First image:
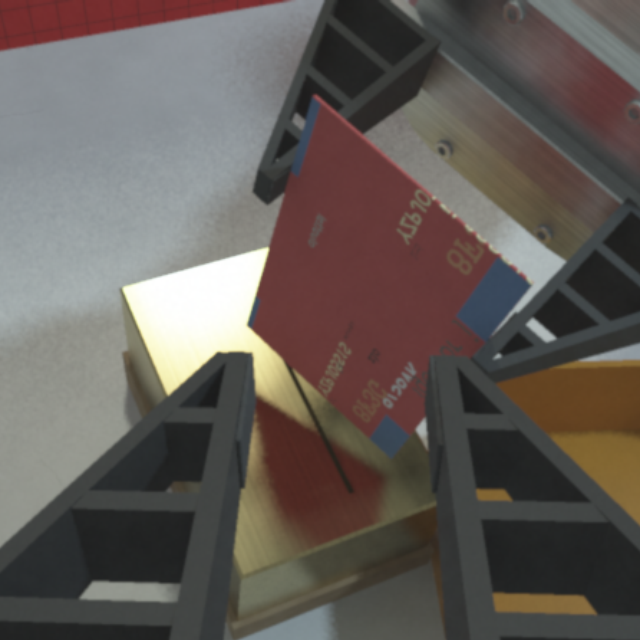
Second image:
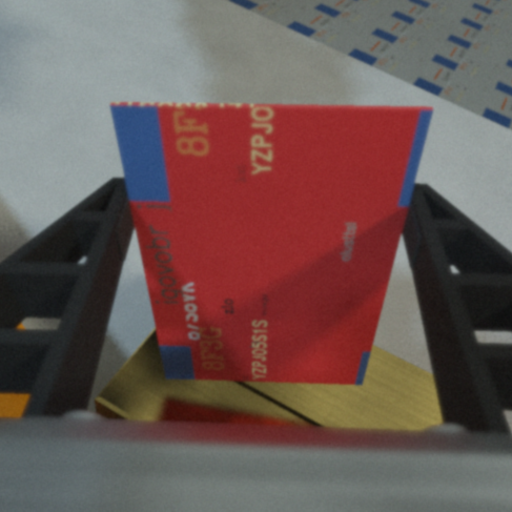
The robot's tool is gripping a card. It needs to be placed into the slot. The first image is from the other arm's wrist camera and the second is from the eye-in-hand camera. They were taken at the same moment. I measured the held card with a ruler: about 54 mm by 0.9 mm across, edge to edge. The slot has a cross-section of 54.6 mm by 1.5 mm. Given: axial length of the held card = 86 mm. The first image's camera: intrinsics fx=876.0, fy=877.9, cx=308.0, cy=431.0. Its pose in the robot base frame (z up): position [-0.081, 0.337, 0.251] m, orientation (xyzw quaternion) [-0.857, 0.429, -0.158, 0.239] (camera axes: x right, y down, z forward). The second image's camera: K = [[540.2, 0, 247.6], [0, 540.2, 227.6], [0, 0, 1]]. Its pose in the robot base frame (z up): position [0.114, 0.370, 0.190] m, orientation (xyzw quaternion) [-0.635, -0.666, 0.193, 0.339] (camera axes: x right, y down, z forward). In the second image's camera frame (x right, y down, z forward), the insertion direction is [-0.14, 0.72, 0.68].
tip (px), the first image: [318, 390]
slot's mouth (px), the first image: [310, 410]
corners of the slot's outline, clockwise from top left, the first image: [271, 337], [276, 336], [353, 489], [348, 491]
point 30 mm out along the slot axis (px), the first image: [322, 349]
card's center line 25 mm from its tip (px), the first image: [340, 346]
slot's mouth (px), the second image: [259, 393]
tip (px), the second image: [263, 380]
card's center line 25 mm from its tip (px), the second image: [264, 326]
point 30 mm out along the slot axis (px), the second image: [278, 332]
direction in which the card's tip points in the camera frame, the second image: [0.01, 0.73, 0.68]
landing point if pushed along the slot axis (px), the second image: [258, 397]
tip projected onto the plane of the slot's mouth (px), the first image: [314, 407]
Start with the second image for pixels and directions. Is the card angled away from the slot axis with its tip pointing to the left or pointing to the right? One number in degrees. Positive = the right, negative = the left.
8
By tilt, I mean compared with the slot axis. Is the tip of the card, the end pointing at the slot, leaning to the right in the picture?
Yes
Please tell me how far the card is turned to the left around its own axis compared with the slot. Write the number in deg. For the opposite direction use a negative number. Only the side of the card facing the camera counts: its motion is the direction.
-25
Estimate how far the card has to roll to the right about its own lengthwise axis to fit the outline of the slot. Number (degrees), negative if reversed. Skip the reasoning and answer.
-25
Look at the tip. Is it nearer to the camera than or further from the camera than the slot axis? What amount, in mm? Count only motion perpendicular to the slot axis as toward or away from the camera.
1.5 mm nearer
